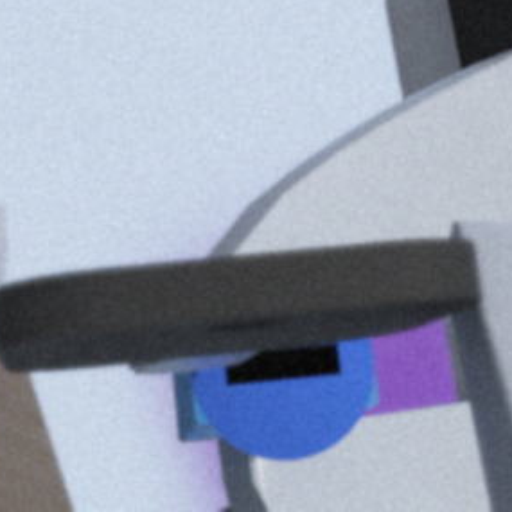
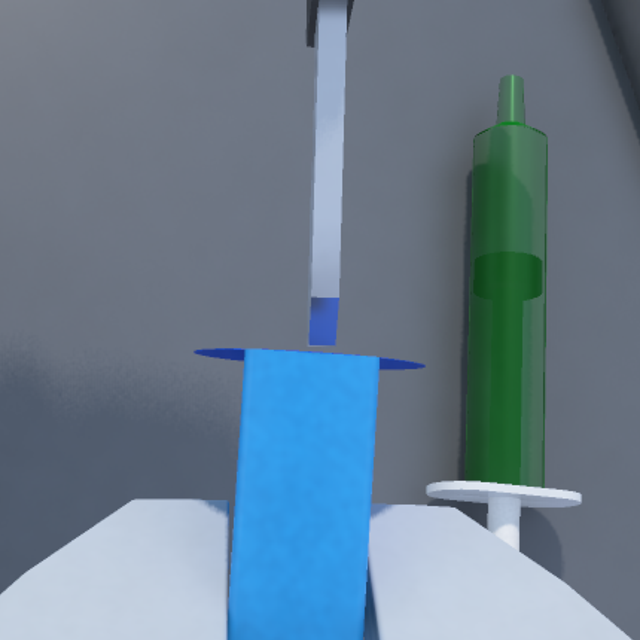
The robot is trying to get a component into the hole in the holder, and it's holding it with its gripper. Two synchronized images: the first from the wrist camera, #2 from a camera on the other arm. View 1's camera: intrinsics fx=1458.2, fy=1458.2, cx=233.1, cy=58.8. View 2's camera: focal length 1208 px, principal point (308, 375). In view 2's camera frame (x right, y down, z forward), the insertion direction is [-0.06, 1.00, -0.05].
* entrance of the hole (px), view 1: (282, 364)
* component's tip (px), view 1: (177, 360)
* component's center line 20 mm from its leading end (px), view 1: (200, 337)
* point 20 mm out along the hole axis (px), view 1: (318, 332)
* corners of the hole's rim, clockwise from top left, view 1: (223, 354), (337, 343), (341, 374), (226, 385)
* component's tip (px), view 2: (321, 346)
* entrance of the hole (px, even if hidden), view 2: (309, 360)
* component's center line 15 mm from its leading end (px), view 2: (327, 131)
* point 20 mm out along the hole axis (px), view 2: (329, 45)
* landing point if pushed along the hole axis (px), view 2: (319, 368)
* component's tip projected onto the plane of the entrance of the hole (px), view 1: (176, 362)
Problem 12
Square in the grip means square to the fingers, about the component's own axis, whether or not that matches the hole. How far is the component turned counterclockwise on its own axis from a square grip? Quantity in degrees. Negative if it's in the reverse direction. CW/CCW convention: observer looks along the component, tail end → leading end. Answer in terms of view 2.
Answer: 8
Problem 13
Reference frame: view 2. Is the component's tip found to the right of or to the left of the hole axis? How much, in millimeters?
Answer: 1 mm right
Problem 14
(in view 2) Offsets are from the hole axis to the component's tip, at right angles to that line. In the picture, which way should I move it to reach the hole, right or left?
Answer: left
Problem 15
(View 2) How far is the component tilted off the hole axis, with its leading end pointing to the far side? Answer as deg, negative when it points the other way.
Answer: 1
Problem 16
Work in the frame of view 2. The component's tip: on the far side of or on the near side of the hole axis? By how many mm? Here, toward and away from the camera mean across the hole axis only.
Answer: 8 mm to the far side
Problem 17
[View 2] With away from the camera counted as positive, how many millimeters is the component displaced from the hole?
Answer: 8 mm
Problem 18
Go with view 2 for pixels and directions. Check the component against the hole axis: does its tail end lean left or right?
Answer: left
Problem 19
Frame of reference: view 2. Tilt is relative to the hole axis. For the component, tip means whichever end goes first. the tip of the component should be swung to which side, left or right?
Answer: left
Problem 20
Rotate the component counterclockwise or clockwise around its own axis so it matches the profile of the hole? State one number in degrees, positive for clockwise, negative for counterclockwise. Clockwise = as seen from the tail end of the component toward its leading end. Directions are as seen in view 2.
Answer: 0
